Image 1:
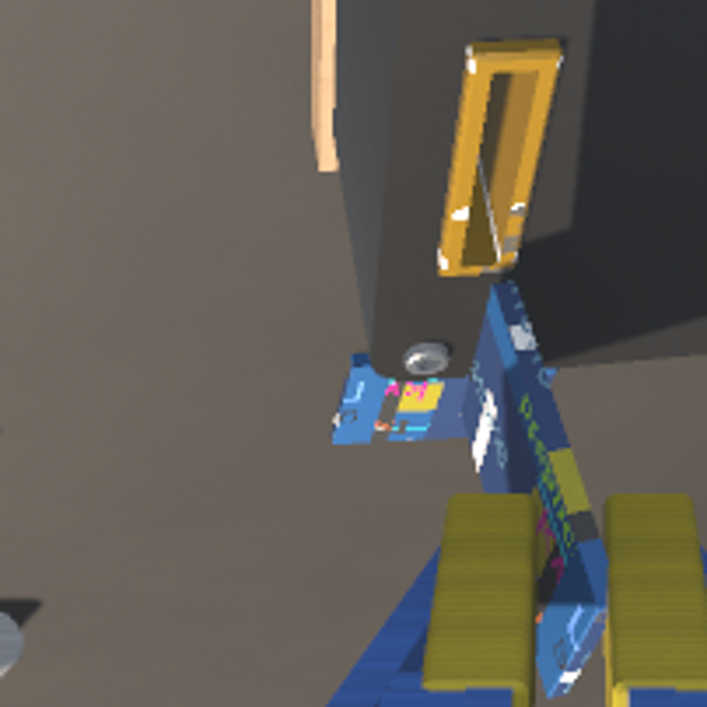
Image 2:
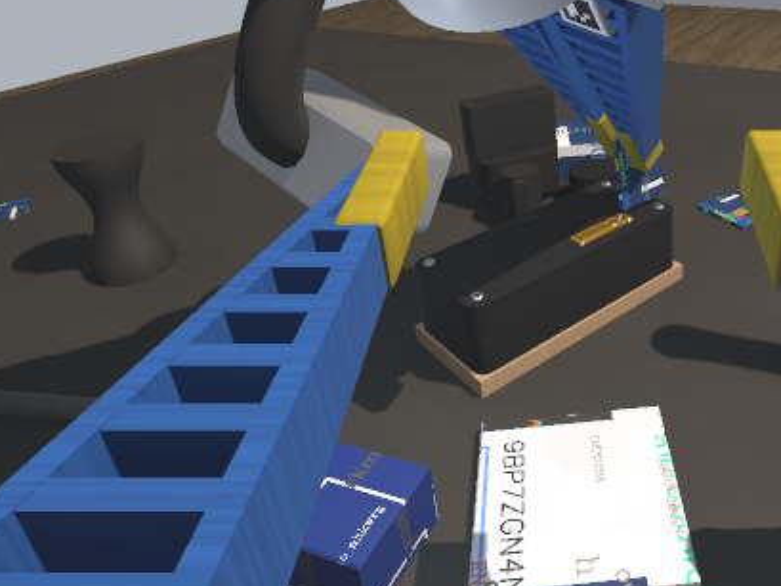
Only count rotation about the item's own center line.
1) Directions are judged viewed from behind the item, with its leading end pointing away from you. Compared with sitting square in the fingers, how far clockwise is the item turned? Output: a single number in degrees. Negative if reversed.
11.2
